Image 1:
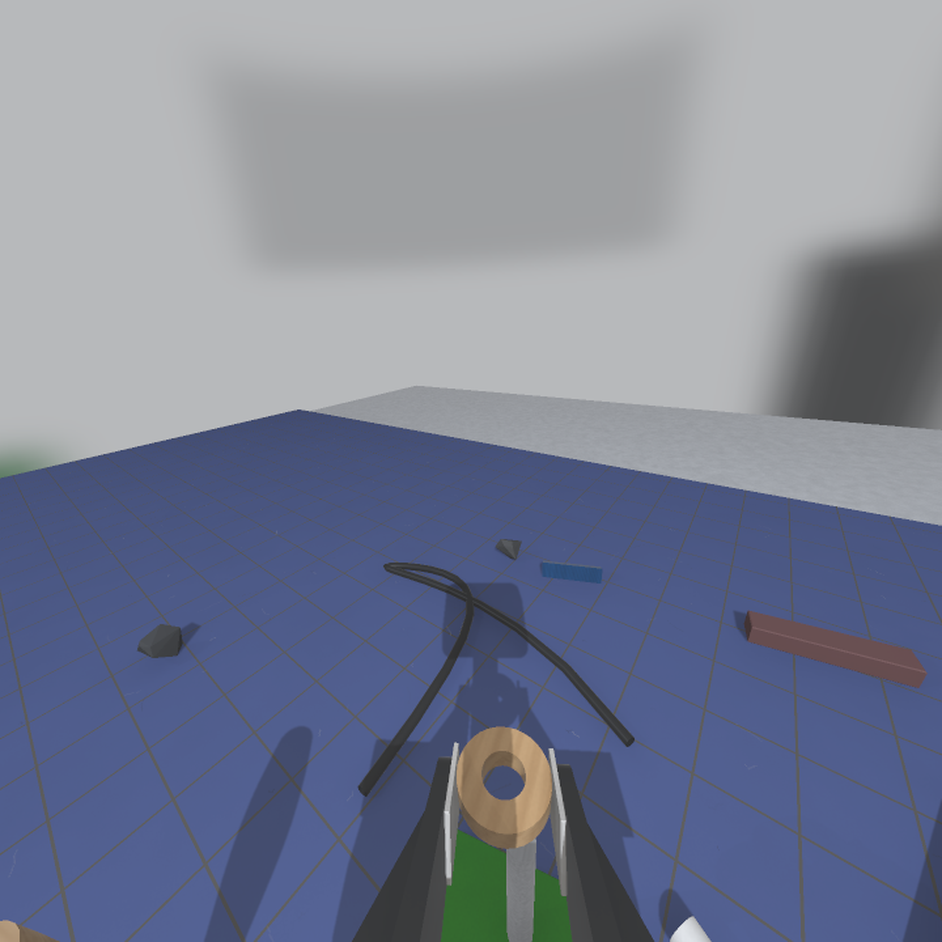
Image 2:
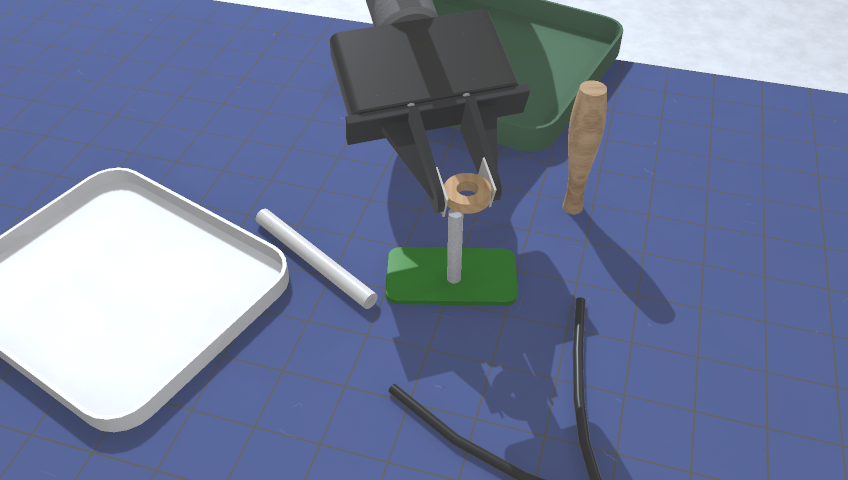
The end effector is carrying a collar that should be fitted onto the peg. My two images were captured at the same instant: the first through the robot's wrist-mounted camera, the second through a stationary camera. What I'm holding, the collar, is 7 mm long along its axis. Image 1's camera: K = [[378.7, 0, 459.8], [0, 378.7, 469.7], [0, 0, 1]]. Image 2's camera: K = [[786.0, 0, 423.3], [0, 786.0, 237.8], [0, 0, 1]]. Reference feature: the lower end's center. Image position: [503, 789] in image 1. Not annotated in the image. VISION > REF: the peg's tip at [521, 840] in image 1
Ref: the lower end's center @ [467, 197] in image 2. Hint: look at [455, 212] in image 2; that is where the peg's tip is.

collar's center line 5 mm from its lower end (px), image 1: [503, 778]
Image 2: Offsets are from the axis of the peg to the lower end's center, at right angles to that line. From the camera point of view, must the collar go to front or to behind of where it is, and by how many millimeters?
To behind, 3 mm
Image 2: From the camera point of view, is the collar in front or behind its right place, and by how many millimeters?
In front, 3 mm
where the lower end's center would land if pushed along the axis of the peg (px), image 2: [466, 216]
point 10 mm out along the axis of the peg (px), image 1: [521, 820]
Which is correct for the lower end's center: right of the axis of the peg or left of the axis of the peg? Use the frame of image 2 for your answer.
right
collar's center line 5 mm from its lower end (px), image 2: [467, 191]
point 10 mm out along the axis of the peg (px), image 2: [456, 199]
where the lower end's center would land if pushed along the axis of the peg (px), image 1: [504, 818]
